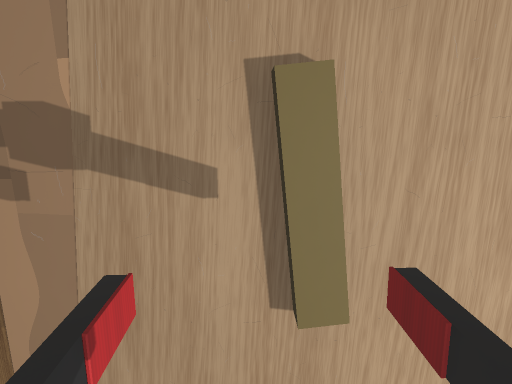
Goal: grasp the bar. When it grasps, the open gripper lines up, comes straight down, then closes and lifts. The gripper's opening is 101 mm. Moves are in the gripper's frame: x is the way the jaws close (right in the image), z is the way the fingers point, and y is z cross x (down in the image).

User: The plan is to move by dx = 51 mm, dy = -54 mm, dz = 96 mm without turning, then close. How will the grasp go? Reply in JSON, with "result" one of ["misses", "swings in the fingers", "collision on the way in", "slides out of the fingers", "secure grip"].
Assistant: {"result": "secure grip"}
